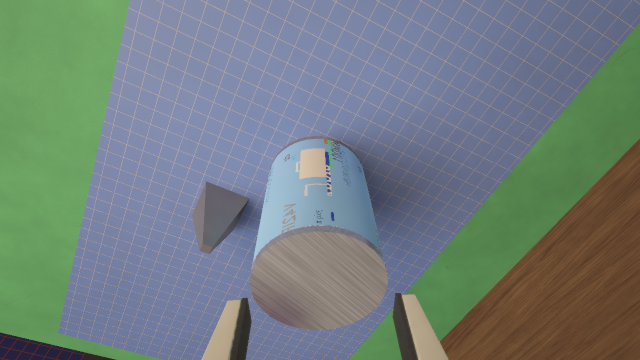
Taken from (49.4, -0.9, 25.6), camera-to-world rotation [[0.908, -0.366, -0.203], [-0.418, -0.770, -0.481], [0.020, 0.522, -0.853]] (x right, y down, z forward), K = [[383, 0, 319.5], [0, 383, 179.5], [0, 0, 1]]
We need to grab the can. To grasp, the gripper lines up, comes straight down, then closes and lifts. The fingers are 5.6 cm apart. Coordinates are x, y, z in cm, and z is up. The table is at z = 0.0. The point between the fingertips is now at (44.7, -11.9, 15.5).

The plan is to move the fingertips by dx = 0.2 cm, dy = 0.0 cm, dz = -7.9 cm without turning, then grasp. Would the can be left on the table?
Yes.
